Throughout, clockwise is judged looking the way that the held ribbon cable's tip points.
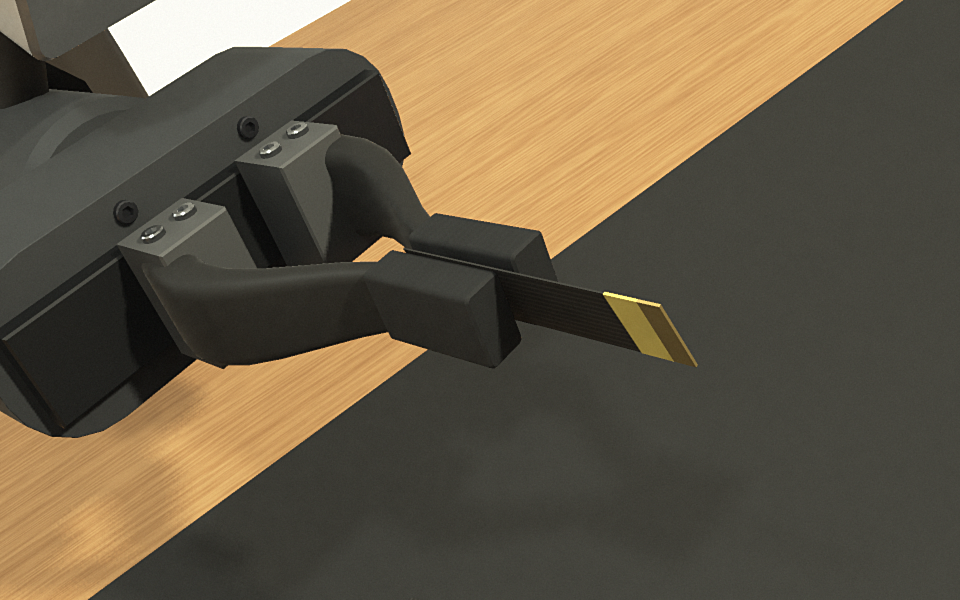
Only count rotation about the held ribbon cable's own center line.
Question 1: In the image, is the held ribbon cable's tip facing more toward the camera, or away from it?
Toward
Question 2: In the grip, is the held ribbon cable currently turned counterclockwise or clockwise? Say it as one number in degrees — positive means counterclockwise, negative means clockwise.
-16
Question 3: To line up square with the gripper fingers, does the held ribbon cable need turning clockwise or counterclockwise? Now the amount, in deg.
16 deg counterclockwise
